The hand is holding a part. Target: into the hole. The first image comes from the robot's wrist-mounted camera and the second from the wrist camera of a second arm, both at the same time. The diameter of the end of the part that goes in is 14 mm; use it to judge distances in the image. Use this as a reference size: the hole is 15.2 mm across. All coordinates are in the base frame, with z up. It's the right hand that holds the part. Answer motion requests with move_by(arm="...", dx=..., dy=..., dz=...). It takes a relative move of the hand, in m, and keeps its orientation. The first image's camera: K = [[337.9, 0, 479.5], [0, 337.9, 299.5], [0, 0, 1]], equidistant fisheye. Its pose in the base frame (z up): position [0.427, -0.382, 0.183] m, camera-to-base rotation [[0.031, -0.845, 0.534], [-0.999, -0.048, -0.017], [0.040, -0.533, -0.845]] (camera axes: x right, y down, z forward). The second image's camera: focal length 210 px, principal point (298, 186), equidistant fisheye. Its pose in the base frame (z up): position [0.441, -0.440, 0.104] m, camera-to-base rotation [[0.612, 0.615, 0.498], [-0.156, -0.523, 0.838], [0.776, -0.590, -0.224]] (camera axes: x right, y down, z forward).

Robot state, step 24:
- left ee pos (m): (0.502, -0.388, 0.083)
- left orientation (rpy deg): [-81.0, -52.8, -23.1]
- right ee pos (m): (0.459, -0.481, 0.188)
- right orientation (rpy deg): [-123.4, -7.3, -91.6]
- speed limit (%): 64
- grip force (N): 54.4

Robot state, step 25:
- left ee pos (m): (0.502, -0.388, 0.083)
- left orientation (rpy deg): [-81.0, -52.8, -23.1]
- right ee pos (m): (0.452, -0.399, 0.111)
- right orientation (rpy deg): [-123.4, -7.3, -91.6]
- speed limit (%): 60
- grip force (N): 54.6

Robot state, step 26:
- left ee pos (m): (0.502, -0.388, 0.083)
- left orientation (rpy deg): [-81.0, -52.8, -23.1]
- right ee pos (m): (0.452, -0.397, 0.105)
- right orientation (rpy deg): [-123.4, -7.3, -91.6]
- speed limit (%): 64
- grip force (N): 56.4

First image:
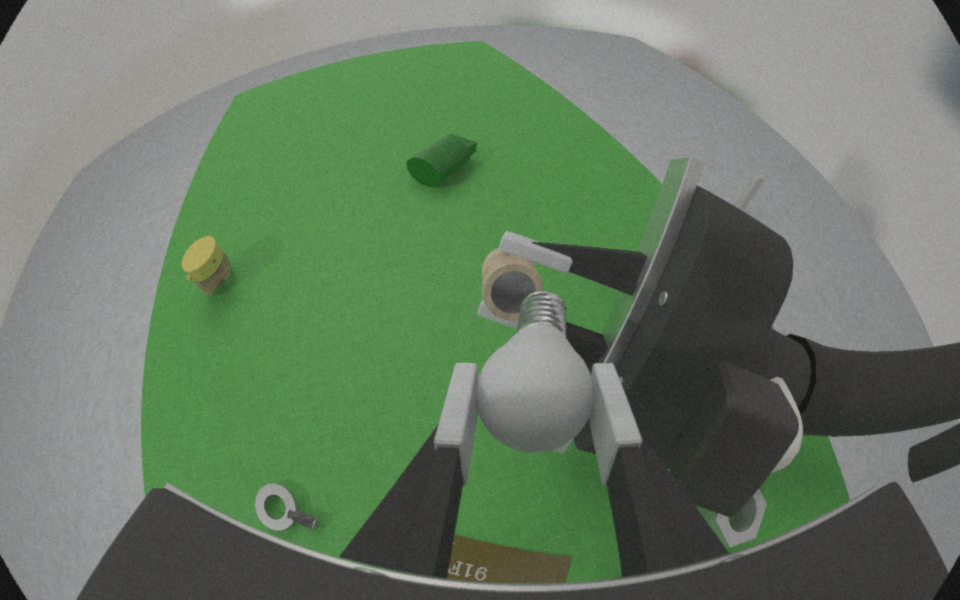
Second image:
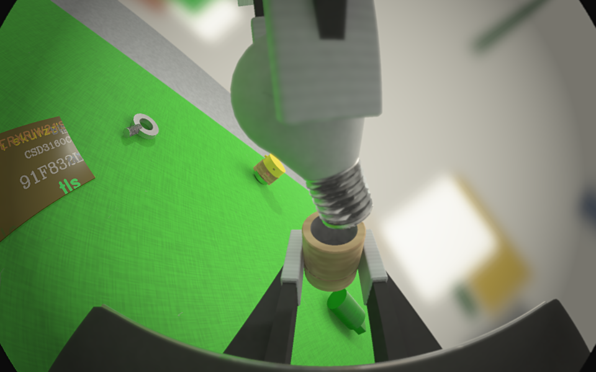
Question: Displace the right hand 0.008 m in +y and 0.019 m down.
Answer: move_by(arm="right", dx=0.000, dy=0.008, dz=-0.019)
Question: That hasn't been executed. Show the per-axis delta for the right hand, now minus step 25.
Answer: (0.000, 0.002, -0.006)
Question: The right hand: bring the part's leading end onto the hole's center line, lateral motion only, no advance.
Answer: move_by(arm="right", dx=0.000, dy=0.008, dz=0.000)
